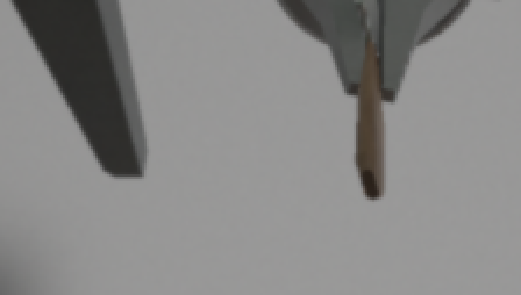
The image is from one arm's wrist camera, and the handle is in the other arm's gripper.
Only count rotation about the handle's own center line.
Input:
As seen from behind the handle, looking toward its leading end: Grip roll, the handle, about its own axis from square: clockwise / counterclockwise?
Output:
Clockwise
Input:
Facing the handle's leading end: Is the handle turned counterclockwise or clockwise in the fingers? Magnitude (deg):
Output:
Counterclockwise, 24°
